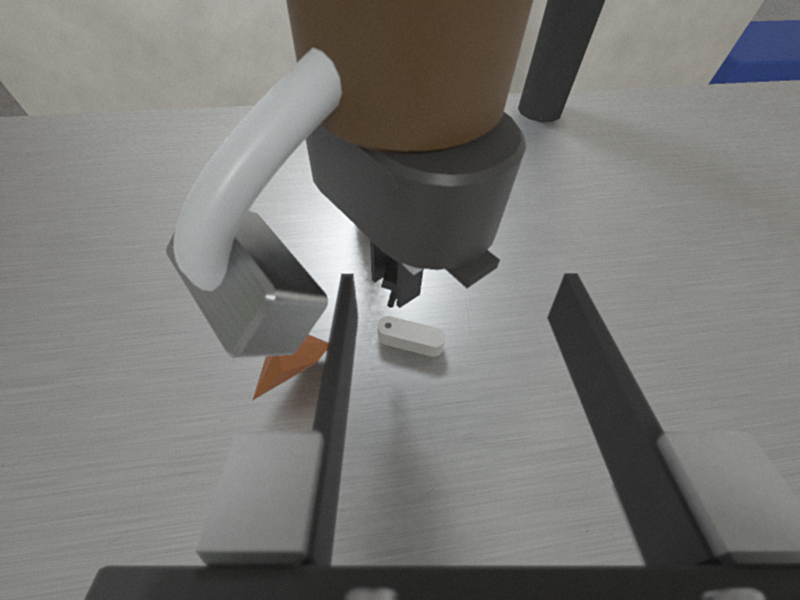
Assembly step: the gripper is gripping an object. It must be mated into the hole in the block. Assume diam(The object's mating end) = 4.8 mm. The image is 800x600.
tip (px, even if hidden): [390, 305]
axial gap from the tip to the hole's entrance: 0.0261 m
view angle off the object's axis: 27°
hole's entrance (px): [388, 325]
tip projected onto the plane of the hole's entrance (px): [390, 325]
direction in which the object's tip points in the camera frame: [-0.15, 0.45, 0.88]
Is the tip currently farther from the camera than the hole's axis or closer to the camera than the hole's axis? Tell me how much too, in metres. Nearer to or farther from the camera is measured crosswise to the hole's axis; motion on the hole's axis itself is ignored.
closer, 0.0004 m
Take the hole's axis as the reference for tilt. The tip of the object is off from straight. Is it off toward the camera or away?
away
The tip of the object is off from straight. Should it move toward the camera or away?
toward
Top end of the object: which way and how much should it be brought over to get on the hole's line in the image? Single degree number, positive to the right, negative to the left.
-7°
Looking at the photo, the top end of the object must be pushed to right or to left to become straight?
left
